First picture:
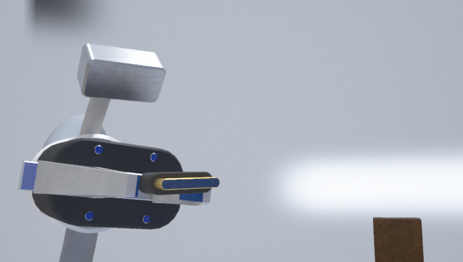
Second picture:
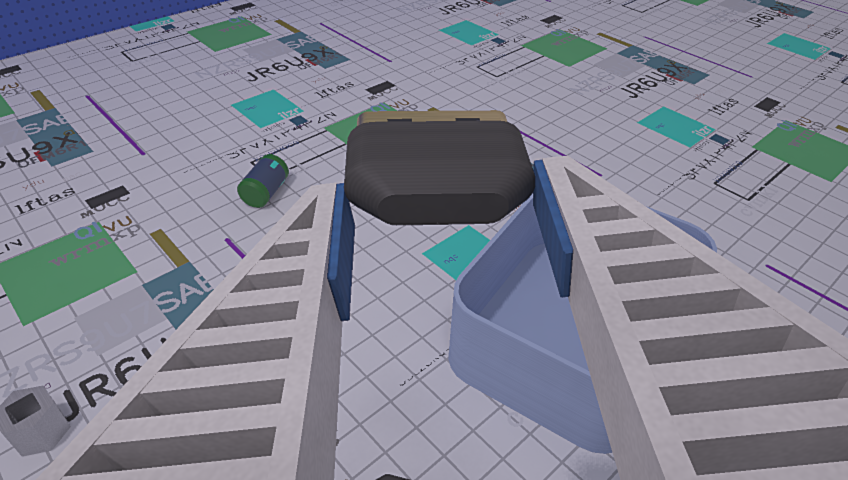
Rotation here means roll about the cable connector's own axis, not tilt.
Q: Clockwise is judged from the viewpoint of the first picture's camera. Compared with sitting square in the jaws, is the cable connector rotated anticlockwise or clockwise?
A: anticlockwise
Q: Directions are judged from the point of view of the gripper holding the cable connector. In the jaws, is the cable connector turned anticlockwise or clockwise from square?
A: clockwise
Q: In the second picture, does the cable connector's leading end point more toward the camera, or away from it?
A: away
